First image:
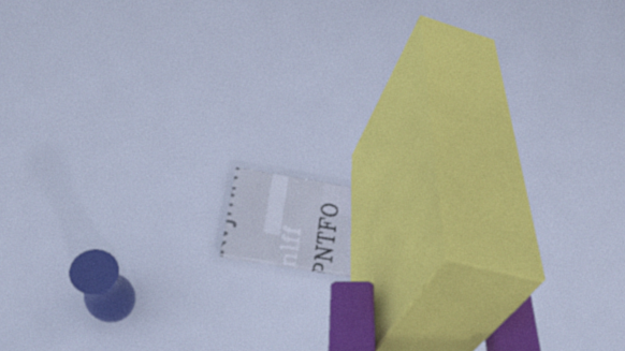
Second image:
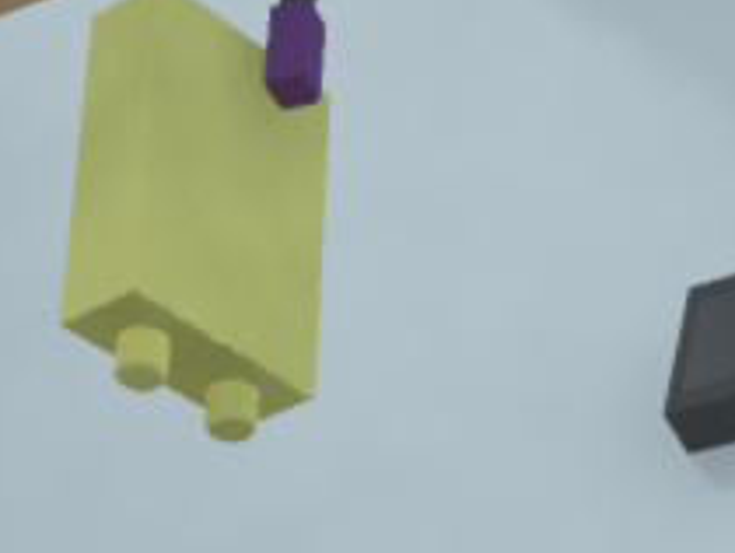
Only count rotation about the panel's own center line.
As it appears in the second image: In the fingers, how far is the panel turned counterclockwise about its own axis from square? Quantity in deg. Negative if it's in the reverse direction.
20.4
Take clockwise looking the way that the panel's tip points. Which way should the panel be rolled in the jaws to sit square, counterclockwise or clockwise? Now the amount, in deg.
Counterclockwise, 20.4°
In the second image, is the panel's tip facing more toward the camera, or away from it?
Toward
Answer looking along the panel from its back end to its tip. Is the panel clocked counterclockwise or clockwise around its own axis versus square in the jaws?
Clockwise
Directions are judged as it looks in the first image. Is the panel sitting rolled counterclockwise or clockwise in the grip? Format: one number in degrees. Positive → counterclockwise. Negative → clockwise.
-20.4
